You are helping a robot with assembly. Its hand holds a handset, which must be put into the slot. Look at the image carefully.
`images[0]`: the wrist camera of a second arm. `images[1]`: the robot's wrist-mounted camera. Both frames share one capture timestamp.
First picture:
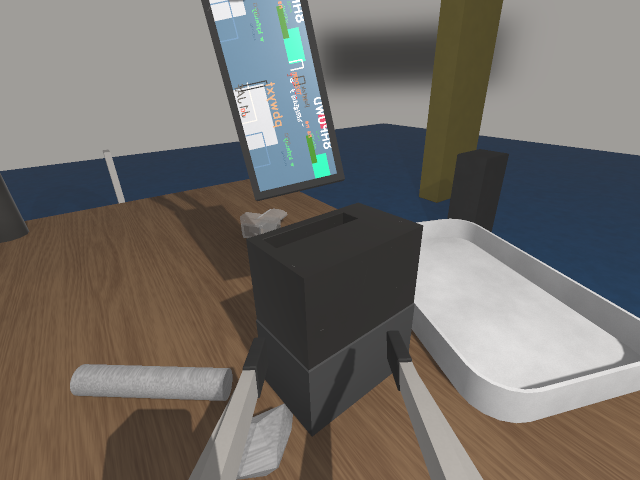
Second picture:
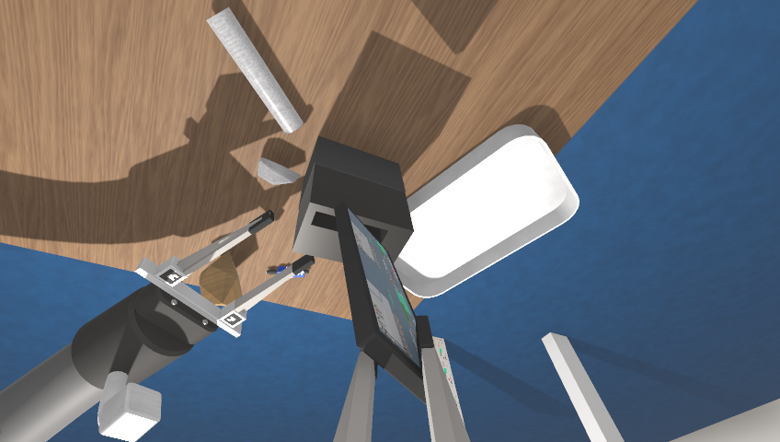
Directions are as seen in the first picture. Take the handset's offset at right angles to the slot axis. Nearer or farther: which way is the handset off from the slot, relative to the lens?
Farther
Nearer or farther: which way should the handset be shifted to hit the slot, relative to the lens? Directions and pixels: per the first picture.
Nearer
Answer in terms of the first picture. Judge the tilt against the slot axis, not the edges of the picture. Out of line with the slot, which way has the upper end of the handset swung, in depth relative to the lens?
Away from the lens
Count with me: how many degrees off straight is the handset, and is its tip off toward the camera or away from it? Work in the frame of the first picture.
14 degrees, toward the camera.
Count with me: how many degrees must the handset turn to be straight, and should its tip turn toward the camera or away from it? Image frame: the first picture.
14 degrees, away from the camera.
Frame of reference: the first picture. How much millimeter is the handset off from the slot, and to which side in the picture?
6.5 mm to the left
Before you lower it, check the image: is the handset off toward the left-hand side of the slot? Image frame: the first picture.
Yes
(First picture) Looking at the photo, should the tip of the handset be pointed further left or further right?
It should be pointed further left.
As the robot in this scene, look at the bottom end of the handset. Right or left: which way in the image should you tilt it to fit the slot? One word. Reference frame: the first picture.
left
